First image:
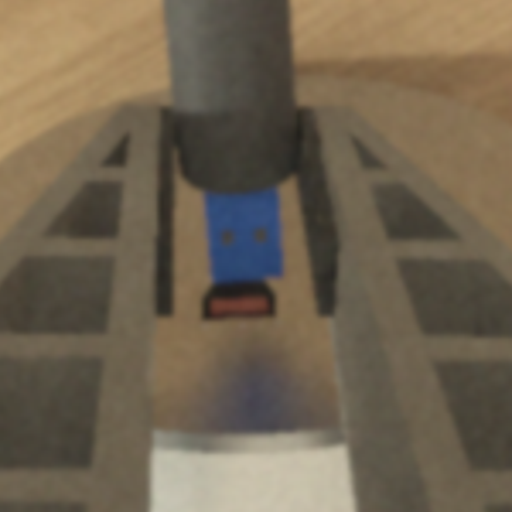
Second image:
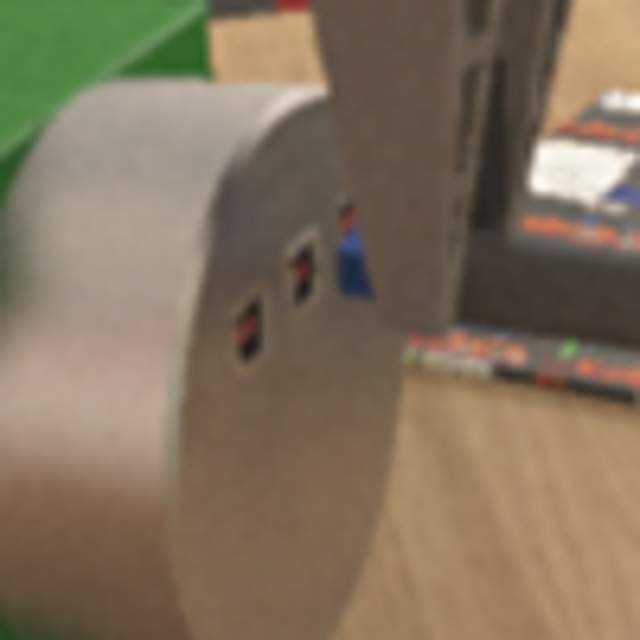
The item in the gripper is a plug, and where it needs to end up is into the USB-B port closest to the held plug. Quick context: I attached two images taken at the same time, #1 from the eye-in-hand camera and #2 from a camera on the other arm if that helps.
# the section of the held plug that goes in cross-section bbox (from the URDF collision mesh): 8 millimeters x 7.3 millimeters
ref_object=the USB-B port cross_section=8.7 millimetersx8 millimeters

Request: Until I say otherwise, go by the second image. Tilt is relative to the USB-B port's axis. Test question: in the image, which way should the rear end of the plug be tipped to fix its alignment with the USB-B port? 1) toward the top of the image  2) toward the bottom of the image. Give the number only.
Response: 1
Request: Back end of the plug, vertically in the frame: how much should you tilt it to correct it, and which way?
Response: 3°, up
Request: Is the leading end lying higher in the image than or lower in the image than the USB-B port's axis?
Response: higher
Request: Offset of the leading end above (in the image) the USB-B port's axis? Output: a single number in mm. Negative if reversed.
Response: 2.2
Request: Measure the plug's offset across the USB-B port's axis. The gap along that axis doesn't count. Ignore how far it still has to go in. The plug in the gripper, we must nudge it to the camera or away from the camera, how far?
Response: Away from the camera, 2.4 mm.
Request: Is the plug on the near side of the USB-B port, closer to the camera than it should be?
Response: Yes
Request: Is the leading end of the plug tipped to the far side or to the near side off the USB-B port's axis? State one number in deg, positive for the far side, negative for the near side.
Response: -2
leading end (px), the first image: (246, 264)
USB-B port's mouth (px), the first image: (239, 299)
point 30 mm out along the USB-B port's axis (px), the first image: (221, 67)
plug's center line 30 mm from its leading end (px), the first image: (227, 13)
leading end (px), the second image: (345, 261)
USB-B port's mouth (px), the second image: (303, 274)
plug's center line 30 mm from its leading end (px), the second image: (564, 291)
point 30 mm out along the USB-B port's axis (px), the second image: (516, 293)
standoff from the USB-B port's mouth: 6.8 mm
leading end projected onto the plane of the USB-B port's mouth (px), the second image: (297, 258)
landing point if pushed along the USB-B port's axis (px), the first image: (250, 314)
